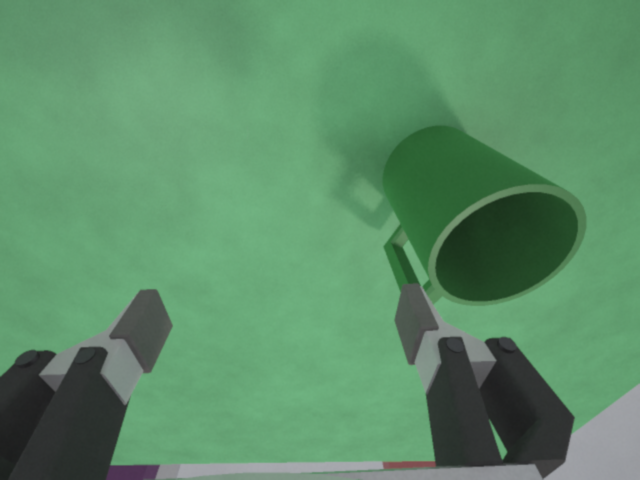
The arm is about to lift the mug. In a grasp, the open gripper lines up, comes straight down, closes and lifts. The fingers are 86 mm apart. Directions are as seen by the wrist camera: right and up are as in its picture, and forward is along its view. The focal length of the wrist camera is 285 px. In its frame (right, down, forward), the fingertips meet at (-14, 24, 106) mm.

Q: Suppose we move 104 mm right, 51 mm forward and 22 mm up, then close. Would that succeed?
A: Yes

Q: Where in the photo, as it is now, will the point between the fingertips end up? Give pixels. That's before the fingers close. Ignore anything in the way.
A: (482, 244)

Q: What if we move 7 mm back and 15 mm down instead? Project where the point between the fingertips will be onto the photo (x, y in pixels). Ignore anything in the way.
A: (281, 353)

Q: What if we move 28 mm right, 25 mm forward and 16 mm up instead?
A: (351, 258)
